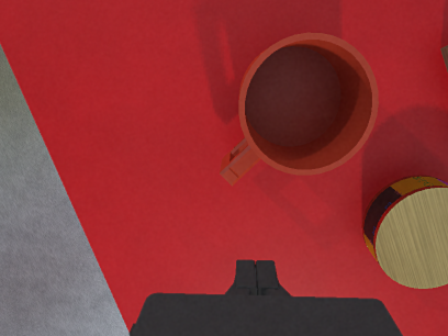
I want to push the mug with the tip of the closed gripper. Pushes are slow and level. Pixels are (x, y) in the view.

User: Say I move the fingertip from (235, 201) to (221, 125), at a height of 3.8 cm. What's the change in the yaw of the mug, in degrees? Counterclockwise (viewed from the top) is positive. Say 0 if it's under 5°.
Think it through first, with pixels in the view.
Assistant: In the view, it goes mostly up.
The center of mass is at (290, 107).
The push's line passes left of the center of mass.
Pushing up, left of the center of mass, turns it clockwise.
Answer: -31
